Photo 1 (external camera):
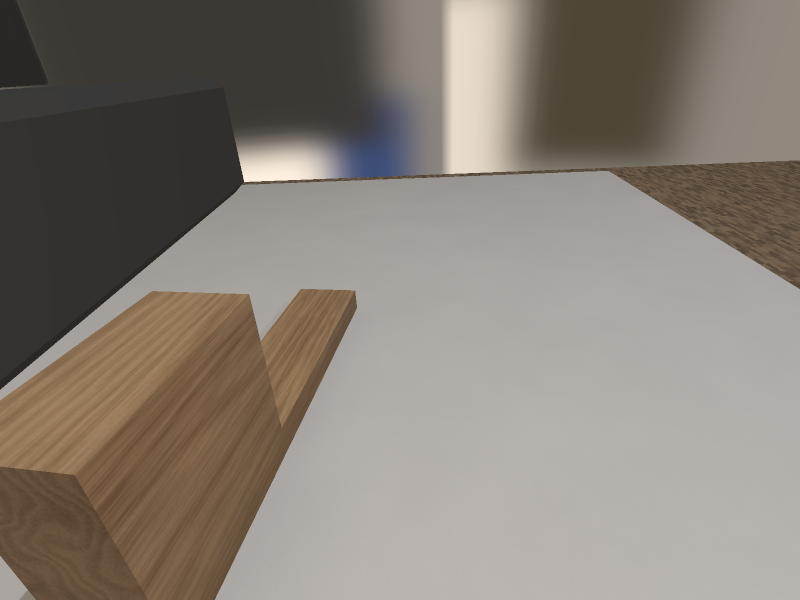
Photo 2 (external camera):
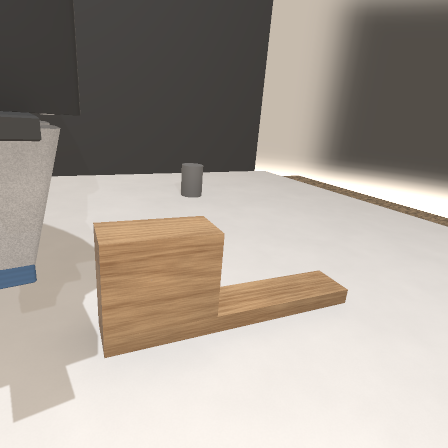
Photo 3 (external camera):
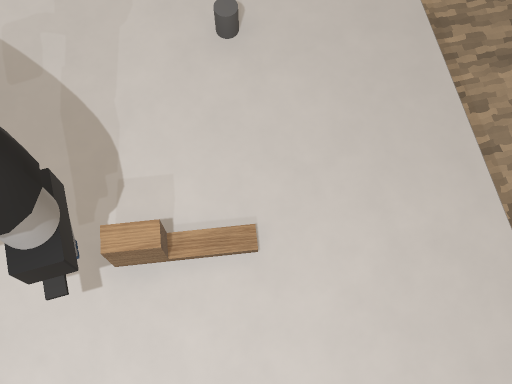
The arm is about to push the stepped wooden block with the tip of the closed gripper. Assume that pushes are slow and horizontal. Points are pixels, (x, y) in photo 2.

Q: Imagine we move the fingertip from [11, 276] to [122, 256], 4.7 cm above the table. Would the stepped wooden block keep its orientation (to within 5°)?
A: Yes
